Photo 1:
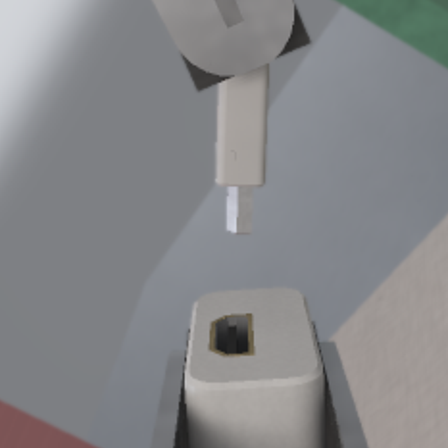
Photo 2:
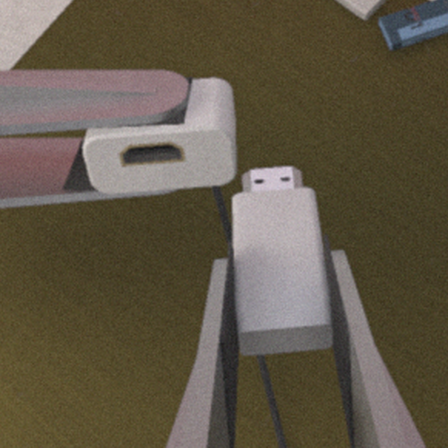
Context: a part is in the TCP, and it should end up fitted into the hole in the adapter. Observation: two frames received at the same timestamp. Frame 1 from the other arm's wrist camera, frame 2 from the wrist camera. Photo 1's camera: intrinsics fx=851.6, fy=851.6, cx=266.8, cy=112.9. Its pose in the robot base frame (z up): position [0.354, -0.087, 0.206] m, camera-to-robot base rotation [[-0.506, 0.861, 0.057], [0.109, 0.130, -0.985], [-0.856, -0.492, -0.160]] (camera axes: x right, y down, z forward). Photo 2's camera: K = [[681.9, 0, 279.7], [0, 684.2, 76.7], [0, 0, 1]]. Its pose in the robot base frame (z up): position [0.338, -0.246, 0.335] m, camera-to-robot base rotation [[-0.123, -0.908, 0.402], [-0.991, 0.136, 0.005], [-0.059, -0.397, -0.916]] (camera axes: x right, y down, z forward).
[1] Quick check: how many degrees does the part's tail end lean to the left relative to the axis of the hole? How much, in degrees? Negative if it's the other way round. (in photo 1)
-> -5

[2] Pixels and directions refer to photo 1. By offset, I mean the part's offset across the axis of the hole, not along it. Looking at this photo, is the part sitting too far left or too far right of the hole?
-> It's sitting too far right.

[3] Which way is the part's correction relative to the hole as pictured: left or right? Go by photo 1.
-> Left

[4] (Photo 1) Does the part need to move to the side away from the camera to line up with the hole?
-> No

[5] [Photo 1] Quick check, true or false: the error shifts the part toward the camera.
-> False

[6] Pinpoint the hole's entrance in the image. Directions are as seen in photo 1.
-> (231, 334)

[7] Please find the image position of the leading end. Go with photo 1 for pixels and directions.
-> (238, 224)

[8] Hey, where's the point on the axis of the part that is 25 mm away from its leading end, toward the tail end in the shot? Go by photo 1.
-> (242, 90)

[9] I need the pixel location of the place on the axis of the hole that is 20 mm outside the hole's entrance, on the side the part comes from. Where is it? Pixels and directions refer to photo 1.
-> (224, 206)

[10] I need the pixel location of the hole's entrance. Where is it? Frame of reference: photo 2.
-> (151, 153)

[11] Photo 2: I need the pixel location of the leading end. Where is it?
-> (271, 174)

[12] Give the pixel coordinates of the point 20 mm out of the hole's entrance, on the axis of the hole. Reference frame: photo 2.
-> (144, 210)

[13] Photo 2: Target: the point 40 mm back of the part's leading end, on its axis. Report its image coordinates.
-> (284, 322)

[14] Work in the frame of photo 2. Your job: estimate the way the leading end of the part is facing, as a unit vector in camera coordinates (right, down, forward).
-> [-0.07, -0.61, 0.79]

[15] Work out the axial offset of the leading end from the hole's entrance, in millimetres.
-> 9.3 mm

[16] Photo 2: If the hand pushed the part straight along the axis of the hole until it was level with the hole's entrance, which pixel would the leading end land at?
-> (269, 149)

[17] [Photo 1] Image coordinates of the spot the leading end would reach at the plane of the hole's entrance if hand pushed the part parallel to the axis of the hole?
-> (241, 272)
